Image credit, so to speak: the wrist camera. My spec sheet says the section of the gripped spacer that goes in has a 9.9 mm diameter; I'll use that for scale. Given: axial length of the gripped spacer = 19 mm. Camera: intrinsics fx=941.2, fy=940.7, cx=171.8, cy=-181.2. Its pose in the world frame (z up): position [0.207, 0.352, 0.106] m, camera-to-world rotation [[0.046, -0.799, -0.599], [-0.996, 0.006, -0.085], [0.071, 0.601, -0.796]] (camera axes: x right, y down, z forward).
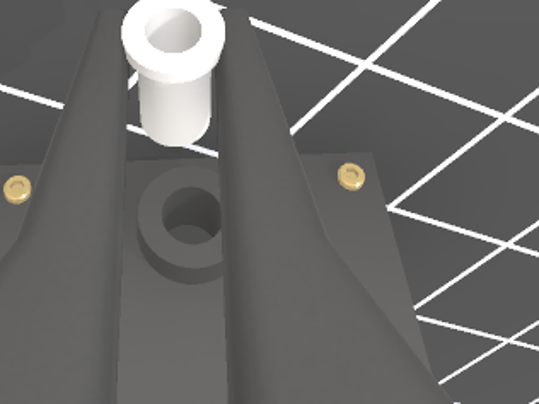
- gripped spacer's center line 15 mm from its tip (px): [173, 48]
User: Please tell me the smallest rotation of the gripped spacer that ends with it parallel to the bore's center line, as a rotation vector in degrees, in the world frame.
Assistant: [0, 2, -4]
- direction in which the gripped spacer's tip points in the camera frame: [0.02, 0.78, 0.63]
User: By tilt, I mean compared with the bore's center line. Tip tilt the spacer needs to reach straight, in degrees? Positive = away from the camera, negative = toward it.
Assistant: -2°
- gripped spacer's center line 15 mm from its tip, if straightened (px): [180, 45]
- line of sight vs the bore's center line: 31°
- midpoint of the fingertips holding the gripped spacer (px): [172, 28]
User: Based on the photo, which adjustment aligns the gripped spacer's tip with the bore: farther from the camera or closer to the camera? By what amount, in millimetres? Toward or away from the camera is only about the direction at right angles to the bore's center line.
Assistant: farther, 11.1 mm
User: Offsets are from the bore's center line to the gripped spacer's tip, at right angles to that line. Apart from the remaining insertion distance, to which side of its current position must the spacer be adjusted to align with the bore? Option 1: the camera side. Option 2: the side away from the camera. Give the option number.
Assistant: 2
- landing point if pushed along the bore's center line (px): [162, 273]
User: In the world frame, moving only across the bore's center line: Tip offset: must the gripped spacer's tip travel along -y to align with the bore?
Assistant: yes
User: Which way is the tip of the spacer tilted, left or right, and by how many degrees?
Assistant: Right, 3 degrees
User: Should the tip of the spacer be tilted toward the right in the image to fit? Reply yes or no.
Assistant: no
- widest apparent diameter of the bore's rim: 62 px
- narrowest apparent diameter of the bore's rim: 57 px
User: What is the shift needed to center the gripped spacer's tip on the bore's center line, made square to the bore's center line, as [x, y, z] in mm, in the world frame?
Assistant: [0.0, -5.9, -10.3]
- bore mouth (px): [192, 214]
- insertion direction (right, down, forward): [-0.05, 0.80, 0.60]
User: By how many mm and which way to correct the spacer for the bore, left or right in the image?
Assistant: 4.1 mm right
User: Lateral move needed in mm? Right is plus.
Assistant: 4.1 mm
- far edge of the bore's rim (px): [194, 187]
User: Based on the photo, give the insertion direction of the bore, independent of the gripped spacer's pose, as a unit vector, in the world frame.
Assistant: [-1.00, 0.00, 0.00]
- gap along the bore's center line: 43.6 mm
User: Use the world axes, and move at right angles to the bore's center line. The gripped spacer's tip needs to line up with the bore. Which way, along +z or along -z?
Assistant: -z
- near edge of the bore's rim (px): [189, 244]
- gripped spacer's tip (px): [175, 115]
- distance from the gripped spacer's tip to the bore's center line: 11.9 mm
